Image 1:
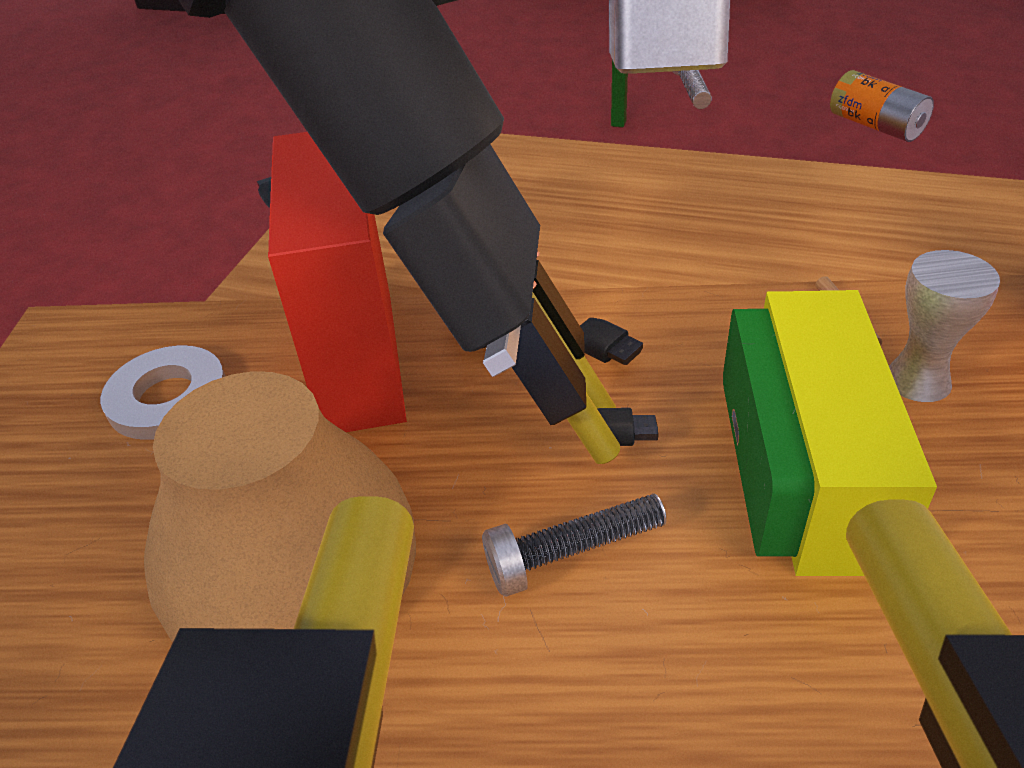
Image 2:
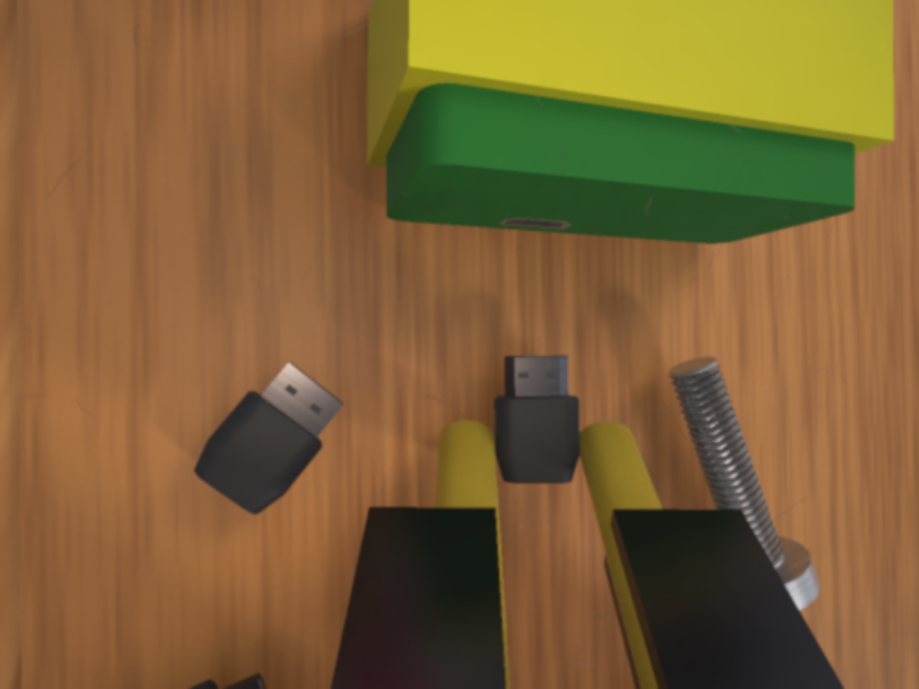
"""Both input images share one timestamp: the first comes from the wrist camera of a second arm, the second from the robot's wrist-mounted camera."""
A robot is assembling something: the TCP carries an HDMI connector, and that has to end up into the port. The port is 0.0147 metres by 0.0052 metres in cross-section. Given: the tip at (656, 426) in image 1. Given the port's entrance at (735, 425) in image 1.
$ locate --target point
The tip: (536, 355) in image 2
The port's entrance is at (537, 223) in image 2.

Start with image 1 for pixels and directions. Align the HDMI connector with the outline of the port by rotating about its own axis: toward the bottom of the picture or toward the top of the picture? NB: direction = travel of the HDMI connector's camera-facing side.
Down

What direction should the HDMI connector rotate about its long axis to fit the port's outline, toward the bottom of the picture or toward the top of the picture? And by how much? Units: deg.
Down, 18 deg

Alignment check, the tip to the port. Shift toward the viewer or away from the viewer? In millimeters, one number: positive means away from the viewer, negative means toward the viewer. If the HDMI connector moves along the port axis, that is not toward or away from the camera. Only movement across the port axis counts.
-0.2

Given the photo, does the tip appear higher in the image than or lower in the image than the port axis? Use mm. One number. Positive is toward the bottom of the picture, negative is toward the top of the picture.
0.0
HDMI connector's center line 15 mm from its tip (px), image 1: (616, 426)
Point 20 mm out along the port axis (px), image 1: (682, 425)
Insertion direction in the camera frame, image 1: [1.00, -0.01, -0.07]
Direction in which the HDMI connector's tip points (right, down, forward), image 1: [1.00, -0.02, -0.06]
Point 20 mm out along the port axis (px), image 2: (537, 312)
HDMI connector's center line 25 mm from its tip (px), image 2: (537, 468)
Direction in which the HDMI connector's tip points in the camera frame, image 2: [-0.01, -1.00, 0.01]
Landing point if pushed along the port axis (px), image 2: (536, 223)
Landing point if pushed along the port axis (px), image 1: (735, 425)
